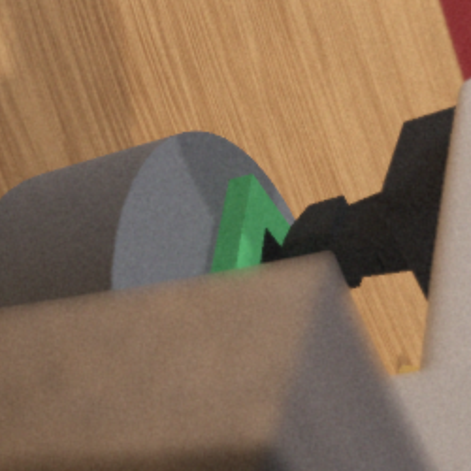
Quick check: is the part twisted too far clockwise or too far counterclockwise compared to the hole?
clockwise
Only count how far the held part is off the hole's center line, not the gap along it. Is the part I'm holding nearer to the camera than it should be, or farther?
It's farther than it should be.
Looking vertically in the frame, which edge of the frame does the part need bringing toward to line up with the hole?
The bottom edge
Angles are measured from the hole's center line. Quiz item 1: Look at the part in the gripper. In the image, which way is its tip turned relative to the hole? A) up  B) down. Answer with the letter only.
B
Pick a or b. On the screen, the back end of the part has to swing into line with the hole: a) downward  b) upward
a
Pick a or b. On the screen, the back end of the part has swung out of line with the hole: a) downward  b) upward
b
